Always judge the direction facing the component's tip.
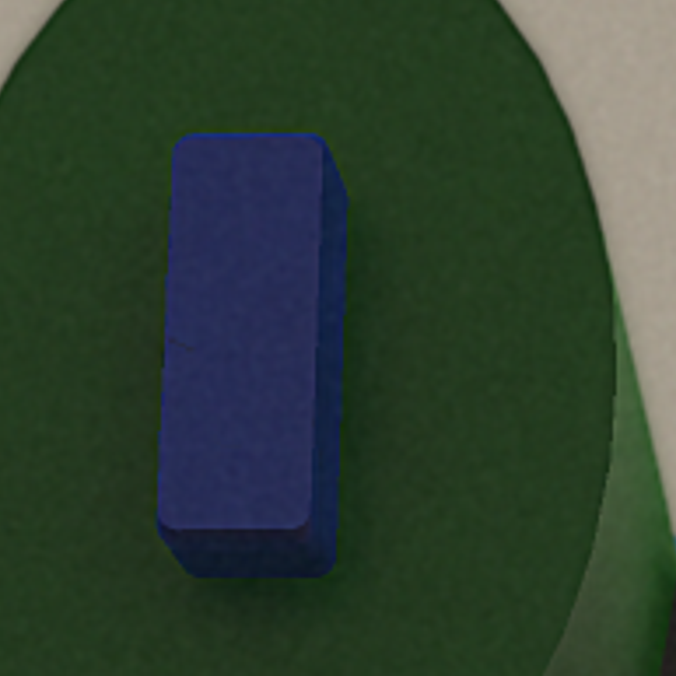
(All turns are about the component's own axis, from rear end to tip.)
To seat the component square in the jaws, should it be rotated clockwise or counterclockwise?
Clockwise
